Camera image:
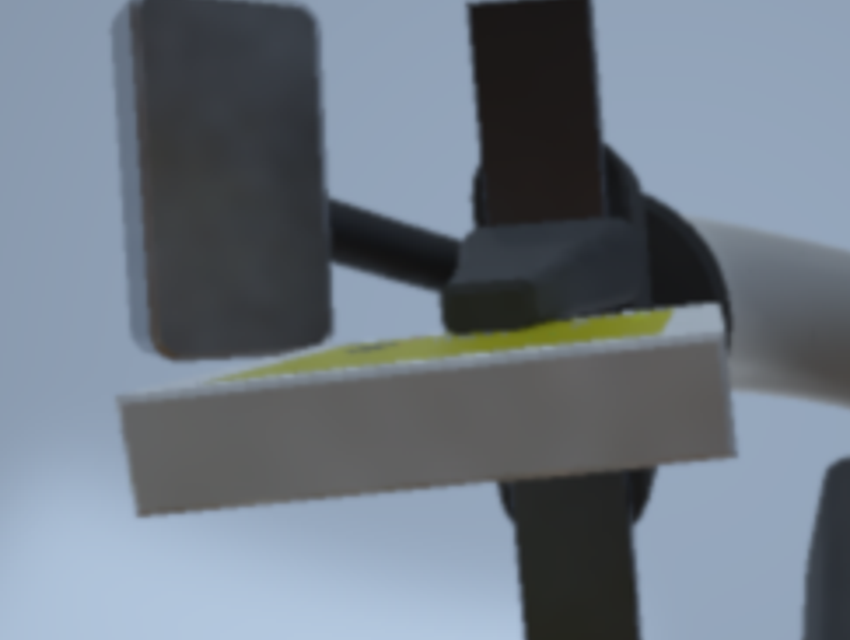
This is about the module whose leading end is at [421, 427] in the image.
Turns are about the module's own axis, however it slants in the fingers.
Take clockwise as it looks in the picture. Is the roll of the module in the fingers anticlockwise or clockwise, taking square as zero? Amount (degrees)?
Anticlockwise, 2°

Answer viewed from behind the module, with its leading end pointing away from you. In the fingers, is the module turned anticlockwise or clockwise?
Clockwise

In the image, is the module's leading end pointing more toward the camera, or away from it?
Toward
